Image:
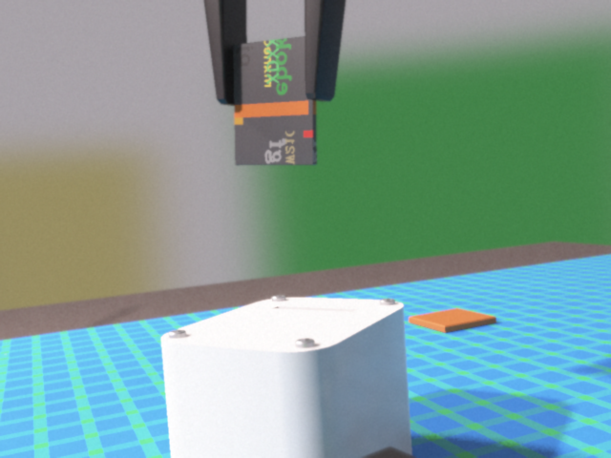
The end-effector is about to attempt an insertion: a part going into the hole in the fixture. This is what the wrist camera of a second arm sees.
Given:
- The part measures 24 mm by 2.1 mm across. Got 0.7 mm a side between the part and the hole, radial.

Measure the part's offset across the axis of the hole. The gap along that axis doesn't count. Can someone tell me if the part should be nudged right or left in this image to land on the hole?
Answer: It should be nudged right.

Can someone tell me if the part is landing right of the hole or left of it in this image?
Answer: It's landing left of it.

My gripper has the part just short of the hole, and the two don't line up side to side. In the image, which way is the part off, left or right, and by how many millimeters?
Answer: Left, 7.8 mm

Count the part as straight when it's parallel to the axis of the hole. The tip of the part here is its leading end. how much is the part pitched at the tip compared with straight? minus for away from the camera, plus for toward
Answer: -2.1°

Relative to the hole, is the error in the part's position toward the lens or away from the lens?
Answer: Toward the lens

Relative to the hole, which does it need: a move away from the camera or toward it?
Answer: away

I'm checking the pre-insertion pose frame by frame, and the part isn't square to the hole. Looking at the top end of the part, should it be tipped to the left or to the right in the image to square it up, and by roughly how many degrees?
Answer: To the left, about 3.5°

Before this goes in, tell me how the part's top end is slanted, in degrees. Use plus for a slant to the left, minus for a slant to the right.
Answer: -3.5°

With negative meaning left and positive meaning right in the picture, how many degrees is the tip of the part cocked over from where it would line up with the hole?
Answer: -3.5°
